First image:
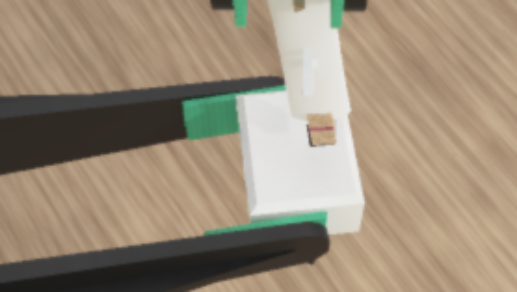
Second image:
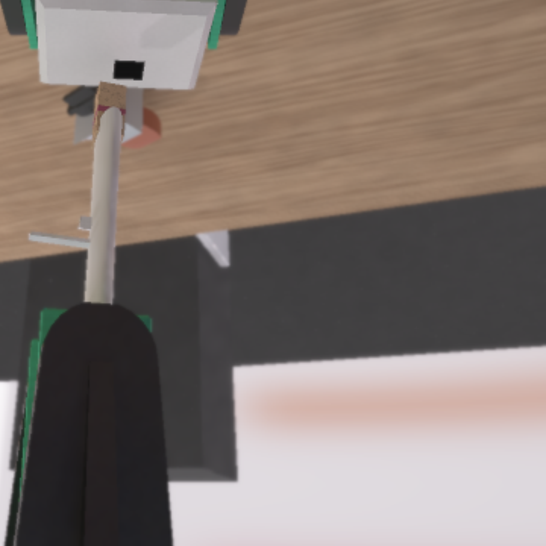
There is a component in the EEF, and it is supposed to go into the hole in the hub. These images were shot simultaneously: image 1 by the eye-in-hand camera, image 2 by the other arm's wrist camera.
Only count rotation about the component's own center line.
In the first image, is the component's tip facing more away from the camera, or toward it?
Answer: Away
